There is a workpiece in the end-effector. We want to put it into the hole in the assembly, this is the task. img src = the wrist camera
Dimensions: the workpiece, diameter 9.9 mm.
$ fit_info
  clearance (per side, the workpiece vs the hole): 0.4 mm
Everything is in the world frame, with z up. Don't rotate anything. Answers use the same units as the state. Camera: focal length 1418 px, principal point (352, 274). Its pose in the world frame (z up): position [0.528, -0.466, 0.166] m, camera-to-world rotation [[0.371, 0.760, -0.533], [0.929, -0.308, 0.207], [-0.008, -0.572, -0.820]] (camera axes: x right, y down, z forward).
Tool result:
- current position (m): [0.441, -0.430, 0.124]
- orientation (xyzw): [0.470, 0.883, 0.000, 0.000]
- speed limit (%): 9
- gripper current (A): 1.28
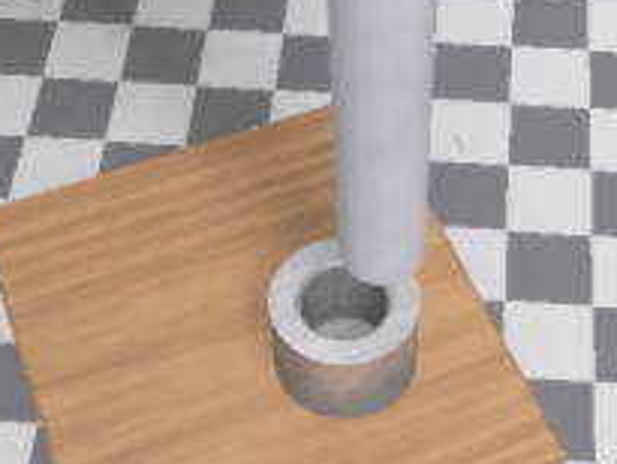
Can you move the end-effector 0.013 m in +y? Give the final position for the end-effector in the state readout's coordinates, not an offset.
[0.441, -0.417, 0.124]
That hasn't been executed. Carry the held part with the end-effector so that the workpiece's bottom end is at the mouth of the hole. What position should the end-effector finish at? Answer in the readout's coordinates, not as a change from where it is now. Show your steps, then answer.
Now at [0.441, -0.430, 0.124]
Move by [-0.004, -0.003, -0.015]
x: 0.441 - 0.004 = 0.437
y: -0.430 - 0.003 = -0.433
z: 0.124 - 0.015 = 0.109
Answer: [0.437, -0.433, 0.109]
